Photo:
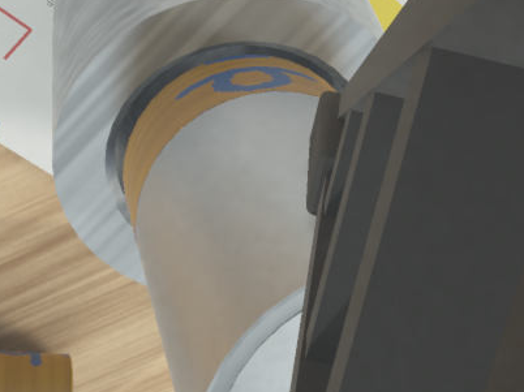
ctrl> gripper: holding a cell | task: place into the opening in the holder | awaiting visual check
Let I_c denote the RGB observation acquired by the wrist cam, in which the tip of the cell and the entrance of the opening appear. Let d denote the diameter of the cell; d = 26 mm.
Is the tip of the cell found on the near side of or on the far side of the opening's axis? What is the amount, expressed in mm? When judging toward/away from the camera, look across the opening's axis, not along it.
Near side, 0.6 mm
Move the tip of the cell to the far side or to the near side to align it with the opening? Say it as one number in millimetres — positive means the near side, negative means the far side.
-0.6
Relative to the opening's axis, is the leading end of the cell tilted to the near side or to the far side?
Far side
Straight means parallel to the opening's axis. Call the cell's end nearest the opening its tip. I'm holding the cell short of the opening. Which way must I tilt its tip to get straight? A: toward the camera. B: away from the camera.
A
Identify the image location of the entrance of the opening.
(241, 159)
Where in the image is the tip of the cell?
(244, 170)
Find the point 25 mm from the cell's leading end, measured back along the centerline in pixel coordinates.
(299, 272)
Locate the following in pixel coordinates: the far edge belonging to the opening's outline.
(262, 252)
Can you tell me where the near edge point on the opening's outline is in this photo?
(216, 54)
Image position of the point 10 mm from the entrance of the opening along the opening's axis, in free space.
(253, 213)
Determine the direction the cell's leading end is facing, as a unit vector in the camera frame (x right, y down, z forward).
[-0.26, -0.36, 0.90]
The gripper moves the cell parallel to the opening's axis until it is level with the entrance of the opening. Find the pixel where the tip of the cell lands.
(241, 155)
